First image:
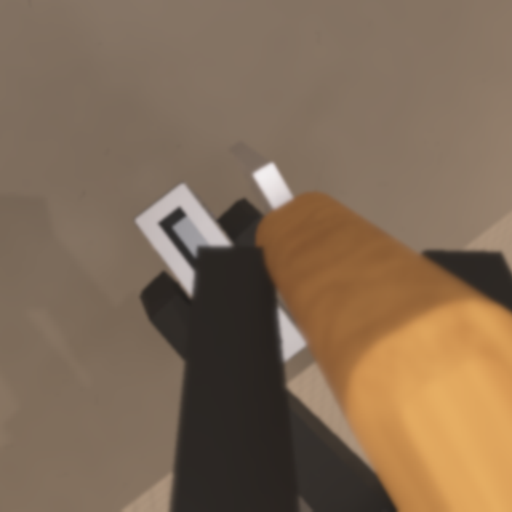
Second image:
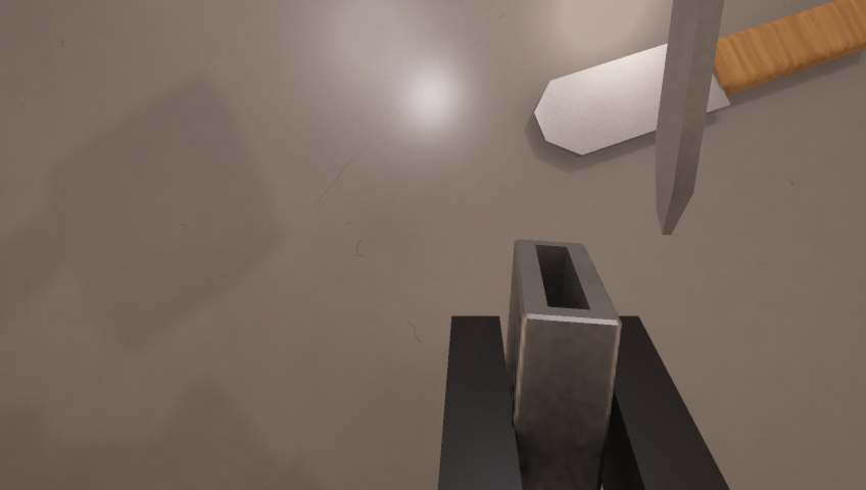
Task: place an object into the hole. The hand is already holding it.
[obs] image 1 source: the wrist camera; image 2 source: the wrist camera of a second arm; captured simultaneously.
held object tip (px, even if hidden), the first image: (271, 210)
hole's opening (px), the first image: (219, 281)
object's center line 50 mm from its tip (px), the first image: (316, 264)
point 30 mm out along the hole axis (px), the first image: (213, 289)
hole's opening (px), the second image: (558, 272)
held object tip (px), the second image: (663, 221)
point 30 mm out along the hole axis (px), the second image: (582, 23)
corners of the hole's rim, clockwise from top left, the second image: (535, 244), (566, 246), (590, 309), (547, 306)
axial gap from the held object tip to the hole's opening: 6.6 mm
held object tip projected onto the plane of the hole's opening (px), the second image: (656, 270)
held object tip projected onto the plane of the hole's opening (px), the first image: (270, 211)

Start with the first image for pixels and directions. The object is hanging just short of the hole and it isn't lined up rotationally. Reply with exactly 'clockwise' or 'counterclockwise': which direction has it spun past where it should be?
clockwise

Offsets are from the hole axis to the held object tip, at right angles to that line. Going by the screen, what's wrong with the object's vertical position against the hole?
It's high

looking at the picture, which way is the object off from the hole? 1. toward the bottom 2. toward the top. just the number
2

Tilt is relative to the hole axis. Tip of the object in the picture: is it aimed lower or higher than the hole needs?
higher

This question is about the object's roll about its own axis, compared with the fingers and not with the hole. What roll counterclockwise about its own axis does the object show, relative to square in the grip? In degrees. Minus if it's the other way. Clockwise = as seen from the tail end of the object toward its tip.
32

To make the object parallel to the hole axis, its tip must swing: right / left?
right

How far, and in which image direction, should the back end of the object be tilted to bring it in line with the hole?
4° to the left

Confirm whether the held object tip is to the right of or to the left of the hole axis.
right

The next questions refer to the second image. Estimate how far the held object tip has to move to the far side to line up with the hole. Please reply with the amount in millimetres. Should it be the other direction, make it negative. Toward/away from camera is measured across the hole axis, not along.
-6.0
